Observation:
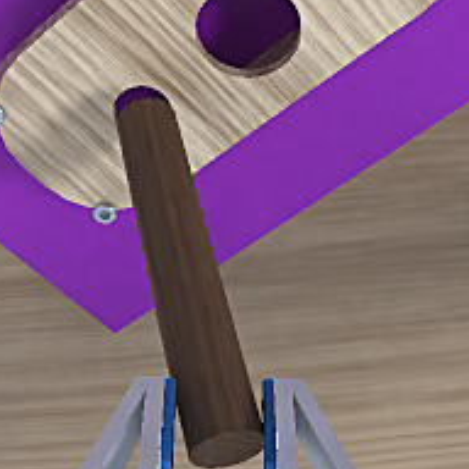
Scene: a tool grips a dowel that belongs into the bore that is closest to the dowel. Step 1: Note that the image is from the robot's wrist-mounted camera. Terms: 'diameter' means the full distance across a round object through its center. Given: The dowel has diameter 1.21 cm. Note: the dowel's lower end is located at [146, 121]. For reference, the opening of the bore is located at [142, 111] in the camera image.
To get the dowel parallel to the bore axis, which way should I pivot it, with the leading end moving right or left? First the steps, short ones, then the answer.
Leading end at [146, 121]
50 mm back along its center line: [196, 325]
If it were straight, that would be at [121, 287]
The difference has a component of 81.2 px right
At about 6.26 px/mm, that's 81.2 / 6.26 = 13.0 mm
Its tail end leans asin(13.0 / 50) = 15° that way, so its leading end points left
Answer: right
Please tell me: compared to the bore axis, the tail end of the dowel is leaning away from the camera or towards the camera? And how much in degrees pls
away, 10°
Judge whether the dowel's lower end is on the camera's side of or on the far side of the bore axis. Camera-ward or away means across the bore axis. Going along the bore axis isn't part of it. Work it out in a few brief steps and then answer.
Leading end at [146, 121], bore at [142, 111]
Gap along the axis ≈ 8.2 mm
Pushed straight in, it lands at [149, 101]
Its miss has a component of 11.7 px towards the camera
Scale that way ≈ 4.13 px/mm
Offset = 11.7 / 4.13 = 2.8 mm
Answer: camera's side
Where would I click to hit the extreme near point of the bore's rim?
[146, 86]
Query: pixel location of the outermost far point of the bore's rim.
[138, 136]
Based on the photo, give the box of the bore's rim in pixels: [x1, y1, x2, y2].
[113, 85, 172, 137]
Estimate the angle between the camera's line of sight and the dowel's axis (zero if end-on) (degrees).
43°
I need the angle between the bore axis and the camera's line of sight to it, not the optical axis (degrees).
31°
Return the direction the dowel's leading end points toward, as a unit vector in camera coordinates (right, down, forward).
[-0.24, -0.76, 0.60]
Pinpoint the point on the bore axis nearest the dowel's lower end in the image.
[139, 132]
